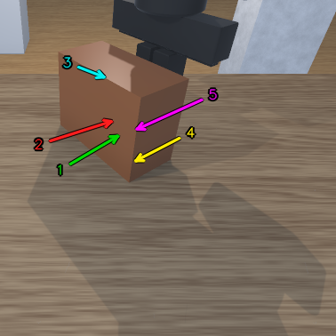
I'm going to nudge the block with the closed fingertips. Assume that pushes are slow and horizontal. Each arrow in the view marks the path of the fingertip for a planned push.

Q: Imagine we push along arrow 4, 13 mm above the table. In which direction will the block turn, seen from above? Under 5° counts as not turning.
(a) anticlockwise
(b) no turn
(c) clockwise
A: c
